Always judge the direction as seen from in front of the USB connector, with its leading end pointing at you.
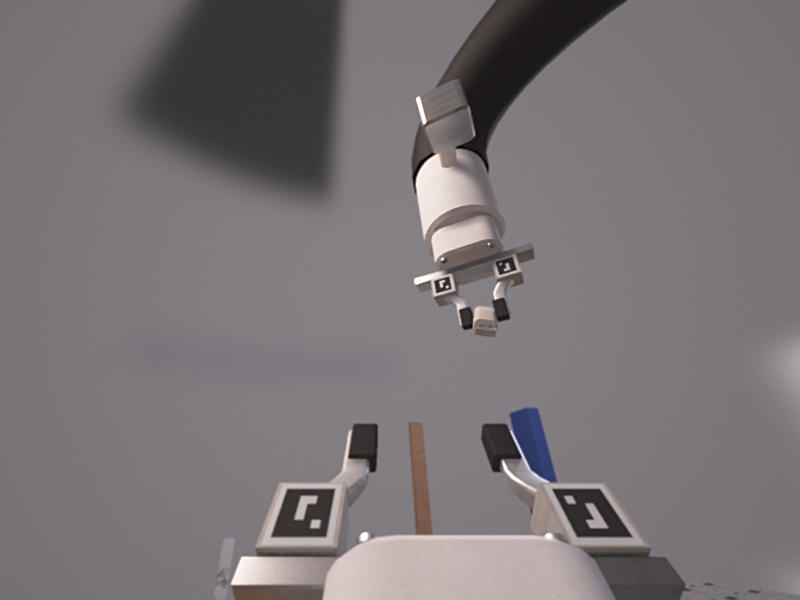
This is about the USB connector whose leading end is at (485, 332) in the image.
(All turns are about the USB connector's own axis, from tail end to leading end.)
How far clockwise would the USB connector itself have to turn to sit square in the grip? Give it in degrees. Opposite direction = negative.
-23
